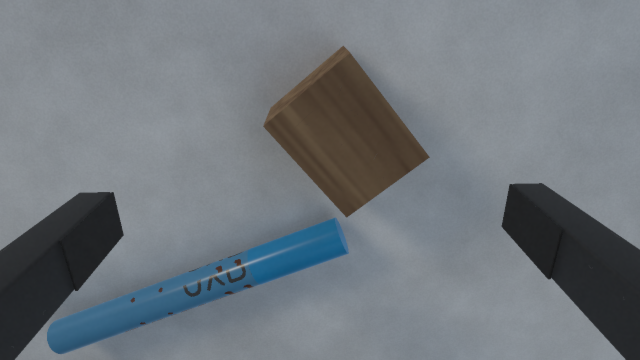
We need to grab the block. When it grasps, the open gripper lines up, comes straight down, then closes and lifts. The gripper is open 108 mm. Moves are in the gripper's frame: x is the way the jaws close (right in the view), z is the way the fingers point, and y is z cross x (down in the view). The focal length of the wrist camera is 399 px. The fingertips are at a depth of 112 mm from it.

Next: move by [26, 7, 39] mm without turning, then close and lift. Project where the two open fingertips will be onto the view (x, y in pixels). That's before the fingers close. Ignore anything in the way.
[237, 180] and [523, 174]

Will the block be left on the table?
Yes.

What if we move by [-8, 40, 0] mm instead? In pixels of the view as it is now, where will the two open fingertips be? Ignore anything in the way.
[121, 327] and [460, 318]

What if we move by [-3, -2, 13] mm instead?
[125, 188] and [476, 181]

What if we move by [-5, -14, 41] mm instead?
[146, 125] and [446, 119]

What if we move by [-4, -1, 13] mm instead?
[123, 190] and [473, 183]

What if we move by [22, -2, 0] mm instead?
[199, 205] and [585, 196]
